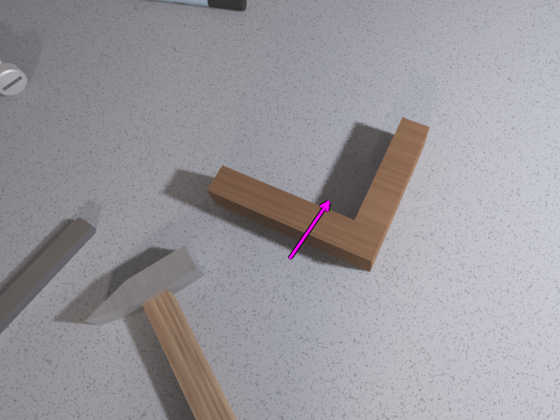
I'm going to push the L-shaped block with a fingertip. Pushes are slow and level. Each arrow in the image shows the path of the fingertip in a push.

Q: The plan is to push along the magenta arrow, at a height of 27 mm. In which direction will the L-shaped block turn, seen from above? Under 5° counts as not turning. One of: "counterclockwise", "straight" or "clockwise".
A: straight
